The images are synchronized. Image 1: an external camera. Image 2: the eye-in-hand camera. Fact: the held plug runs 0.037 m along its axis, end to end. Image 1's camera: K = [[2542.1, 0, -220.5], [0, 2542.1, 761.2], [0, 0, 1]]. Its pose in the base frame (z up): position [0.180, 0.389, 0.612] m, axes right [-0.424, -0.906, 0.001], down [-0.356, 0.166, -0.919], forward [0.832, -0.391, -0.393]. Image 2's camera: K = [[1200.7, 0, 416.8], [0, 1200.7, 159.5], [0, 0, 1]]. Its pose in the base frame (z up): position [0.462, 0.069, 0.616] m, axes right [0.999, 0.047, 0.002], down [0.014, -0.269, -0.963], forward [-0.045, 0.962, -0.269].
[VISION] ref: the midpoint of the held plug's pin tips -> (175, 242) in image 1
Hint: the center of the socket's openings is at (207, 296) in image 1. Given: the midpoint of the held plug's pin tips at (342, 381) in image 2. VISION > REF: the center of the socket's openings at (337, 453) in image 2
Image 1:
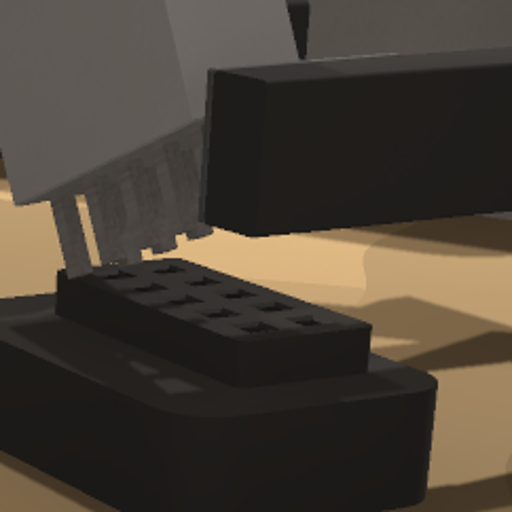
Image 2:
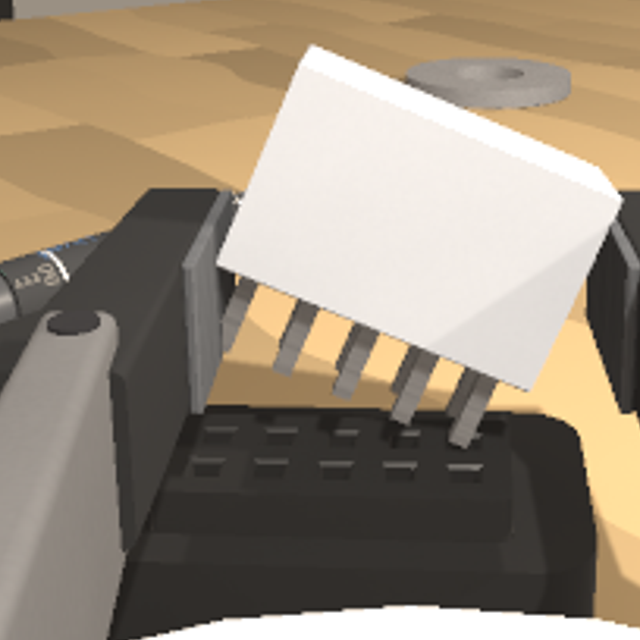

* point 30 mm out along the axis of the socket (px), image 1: (224, 53)

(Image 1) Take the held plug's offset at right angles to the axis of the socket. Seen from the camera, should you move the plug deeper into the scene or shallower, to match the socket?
Deeper

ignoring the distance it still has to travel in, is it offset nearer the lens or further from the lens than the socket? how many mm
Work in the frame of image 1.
nearer the lens, 2.9 mm

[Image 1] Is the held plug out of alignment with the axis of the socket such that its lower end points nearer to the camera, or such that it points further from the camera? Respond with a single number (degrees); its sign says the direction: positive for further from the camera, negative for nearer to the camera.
-17

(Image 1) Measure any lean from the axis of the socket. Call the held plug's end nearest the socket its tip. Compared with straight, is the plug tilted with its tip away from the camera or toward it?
It's tilted with its tip toward the camera.

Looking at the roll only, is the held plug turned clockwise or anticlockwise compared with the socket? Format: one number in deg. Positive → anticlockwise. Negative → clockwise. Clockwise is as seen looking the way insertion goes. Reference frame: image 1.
+3

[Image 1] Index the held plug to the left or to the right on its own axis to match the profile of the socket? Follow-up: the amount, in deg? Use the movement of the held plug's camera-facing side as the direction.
3° left
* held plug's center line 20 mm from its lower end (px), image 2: (404, 243)

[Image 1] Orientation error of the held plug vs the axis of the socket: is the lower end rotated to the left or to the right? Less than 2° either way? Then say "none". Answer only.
right

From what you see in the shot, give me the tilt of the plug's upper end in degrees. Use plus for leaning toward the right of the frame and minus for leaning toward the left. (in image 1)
-17°
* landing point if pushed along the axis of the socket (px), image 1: (171, 300)
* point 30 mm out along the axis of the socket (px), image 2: (333, 227)
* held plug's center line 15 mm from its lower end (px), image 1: (147, 124)
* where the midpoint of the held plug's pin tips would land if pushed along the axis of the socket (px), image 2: (343, 433)
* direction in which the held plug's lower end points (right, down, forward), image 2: [-0.40, 0.90, 0.18]
